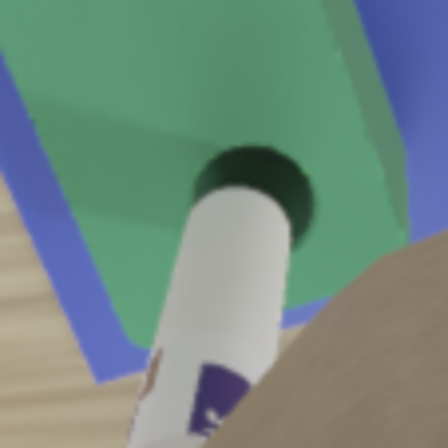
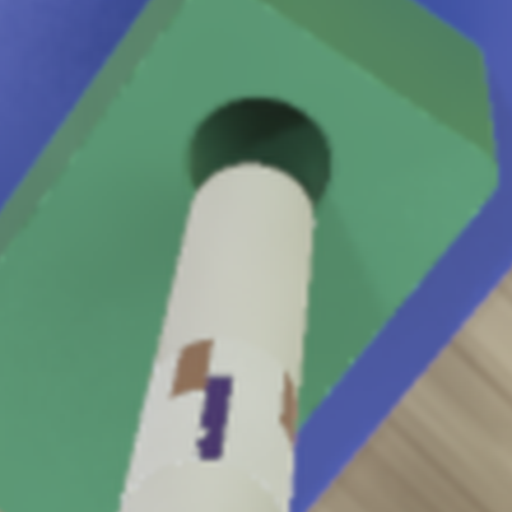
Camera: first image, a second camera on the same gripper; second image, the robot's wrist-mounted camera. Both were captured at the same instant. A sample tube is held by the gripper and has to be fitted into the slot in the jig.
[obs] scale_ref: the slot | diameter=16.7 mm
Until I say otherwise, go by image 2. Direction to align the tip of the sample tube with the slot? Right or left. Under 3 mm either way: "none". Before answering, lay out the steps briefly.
Tip at (252, 218), slot at (259, 166)
Gap along the axis ≈ 11.4 mm
Pushed straight in, it lands at (259, 176)
Its miss has a component of 1.8 px right
Scale that way ≈ 8.62 px/mm
Offset = 1.8 / 8.62 = 0.2 mm
=> none
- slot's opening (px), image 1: (252, 204)
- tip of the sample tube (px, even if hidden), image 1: (238, 233)
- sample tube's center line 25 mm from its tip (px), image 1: (220, 322)
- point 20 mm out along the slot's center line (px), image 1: (241, 267)
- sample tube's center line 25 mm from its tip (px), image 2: (235, 324)
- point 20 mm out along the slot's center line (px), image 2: (246, 241)
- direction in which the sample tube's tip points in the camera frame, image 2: [0.02, -0.38, 0.92]
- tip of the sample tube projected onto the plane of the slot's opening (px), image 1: (244, 199)
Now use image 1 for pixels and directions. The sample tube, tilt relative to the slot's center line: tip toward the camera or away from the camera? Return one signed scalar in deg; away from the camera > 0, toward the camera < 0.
0
